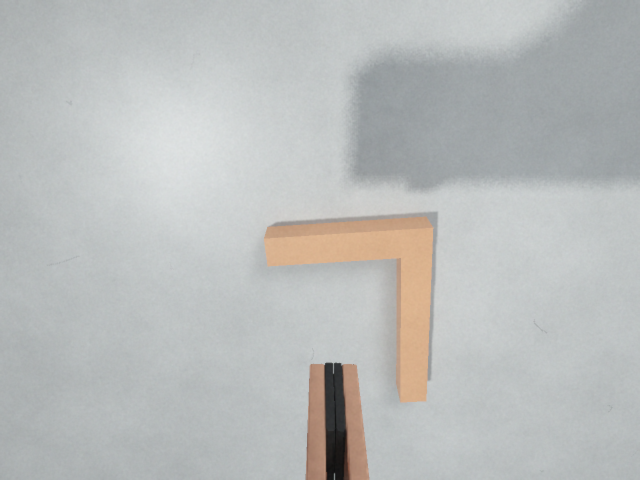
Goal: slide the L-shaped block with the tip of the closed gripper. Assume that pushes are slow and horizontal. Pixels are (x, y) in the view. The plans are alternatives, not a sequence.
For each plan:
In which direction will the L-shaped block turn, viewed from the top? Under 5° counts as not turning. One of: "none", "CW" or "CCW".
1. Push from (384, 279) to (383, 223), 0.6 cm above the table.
none
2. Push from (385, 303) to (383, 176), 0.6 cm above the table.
none
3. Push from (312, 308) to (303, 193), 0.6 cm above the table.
CW
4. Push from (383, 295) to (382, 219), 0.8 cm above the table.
none
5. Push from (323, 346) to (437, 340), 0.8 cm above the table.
CCW
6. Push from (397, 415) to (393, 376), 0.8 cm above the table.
none
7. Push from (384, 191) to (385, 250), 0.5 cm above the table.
none
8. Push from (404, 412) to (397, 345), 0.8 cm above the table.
none
